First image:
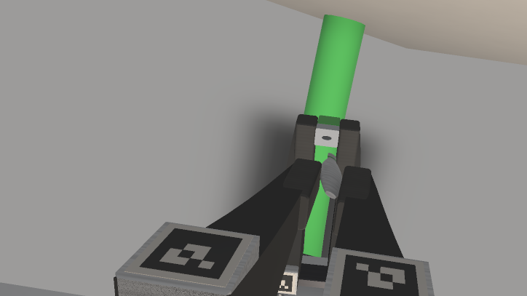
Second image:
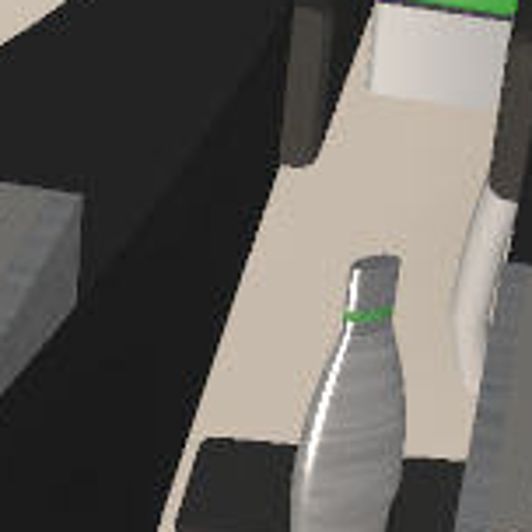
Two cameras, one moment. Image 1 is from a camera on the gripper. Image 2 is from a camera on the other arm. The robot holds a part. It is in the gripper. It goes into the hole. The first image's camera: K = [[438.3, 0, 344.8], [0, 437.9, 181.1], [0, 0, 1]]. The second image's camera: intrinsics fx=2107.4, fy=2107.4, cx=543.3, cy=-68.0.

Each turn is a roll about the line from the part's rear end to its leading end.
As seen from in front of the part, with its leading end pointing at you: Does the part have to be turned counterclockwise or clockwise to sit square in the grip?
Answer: Clockwise

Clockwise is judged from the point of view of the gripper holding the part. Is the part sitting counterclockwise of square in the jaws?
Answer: No
